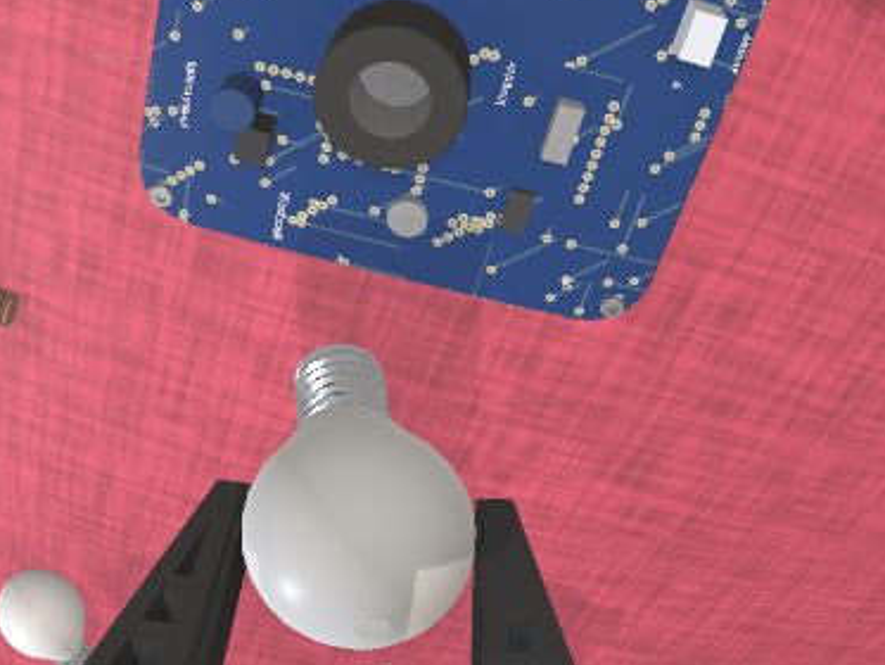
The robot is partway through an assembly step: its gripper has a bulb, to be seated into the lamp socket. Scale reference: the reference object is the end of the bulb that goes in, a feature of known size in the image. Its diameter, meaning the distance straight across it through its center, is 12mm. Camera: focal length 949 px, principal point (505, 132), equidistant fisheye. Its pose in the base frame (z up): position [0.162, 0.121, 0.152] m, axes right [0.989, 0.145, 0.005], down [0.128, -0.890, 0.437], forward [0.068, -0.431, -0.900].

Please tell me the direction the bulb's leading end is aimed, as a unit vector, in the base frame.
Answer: [-0.21, -0.01, -0.98]
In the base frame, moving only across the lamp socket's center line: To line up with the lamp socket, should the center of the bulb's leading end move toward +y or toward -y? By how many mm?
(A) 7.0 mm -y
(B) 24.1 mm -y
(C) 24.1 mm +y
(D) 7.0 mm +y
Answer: C
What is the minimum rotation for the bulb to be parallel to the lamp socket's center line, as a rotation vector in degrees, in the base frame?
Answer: [0, -12, 0]
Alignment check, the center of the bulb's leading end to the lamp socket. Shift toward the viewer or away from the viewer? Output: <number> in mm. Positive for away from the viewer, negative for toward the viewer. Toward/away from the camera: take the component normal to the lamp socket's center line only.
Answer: -24.1
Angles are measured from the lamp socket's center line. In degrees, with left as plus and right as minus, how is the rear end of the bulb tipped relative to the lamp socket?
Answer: -12°
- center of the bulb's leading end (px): (338, 376)
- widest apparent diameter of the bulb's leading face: 87 px
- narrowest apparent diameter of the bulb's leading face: 64 px
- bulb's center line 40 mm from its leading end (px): (372, 628)
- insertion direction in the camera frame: [-0.01, -0.44, 0.90]
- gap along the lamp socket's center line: 35.4 mm
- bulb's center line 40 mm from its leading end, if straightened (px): (288, 625)
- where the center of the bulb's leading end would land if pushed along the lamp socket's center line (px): (369, 234)
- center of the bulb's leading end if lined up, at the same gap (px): (358, 223)
